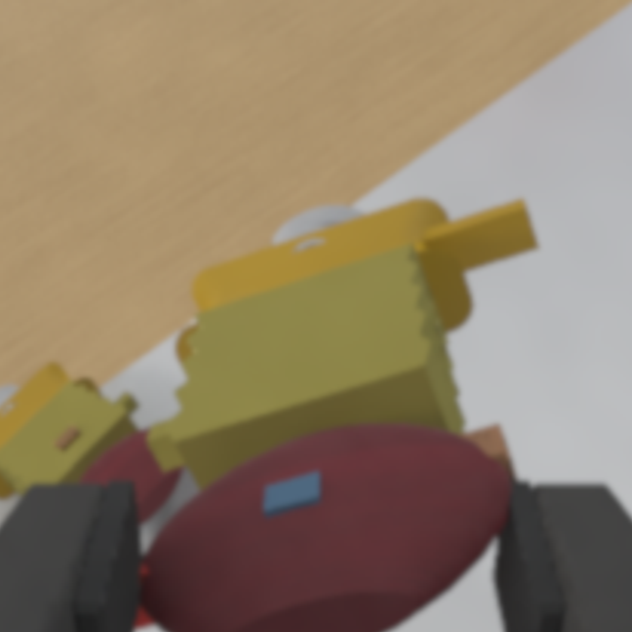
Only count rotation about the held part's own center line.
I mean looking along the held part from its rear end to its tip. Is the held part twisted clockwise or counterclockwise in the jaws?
counterclockwise
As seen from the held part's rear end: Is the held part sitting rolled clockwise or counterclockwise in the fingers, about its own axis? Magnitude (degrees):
20° counterclockwise
